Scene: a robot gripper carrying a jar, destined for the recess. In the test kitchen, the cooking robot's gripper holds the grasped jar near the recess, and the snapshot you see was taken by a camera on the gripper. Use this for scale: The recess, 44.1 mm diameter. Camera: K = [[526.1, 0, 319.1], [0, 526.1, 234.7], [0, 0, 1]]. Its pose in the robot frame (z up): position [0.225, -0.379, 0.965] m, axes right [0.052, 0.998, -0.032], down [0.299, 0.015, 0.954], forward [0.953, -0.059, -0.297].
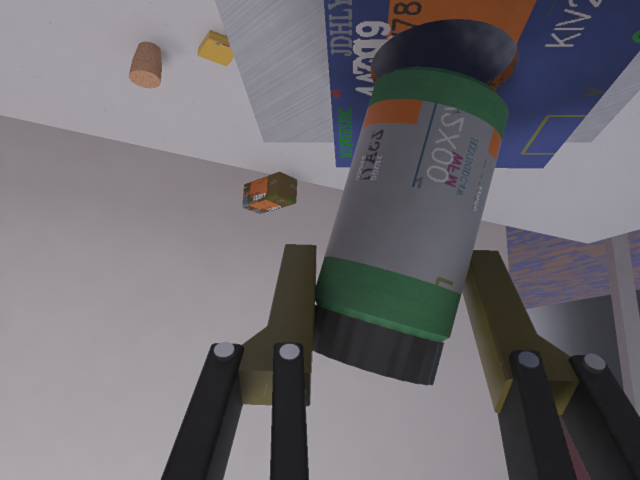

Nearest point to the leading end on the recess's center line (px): (443, 90)
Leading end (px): (440, 97)
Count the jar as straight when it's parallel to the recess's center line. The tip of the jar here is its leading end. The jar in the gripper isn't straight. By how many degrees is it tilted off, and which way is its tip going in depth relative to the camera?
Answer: 7.4°, tip toward the camera
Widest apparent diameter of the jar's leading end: 123 px
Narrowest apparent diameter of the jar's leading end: 50 px
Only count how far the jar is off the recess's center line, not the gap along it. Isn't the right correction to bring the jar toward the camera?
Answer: Yes
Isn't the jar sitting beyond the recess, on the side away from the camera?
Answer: Yes
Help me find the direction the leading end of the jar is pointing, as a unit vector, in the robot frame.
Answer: [-0.17, 0.26, -0.95]
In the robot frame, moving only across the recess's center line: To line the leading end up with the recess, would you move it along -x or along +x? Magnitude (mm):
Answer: -x, 4 mm
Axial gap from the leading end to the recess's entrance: 8 mm
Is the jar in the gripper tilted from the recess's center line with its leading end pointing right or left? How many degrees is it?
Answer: Right, 16.7°
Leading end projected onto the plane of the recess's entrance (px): (439, 75)
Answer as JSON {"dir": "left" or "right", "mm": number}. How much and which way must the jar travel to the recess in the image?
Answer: {"dir": "right", "mm": 1}
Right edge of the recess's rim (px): (518, 59)
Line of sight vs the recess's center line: 55.6°
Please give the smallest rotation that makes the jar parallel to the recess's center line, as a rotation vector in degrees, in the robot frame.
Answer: [-15, -10, 0]
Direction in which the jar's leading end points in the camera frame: [0.28, -0.95, 0.10]
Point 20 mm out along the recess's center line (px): (444, 126)
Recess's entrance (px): (442, 68)
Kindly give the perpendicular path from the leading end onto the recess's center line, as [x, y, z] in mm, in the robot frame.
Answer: [-3.6, 0.1, 0.0]
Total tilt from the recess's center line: 18.2°
